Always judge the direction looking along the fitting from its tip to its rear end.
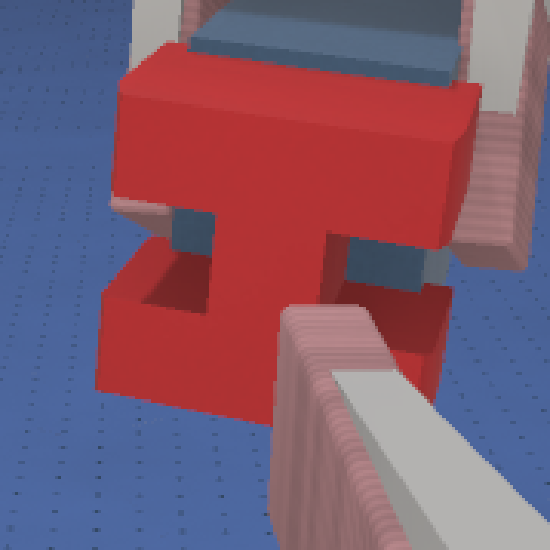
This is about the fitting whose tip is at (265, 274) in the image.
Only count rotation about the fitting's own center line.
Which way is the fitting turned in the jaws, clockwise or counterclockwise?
Clockwise
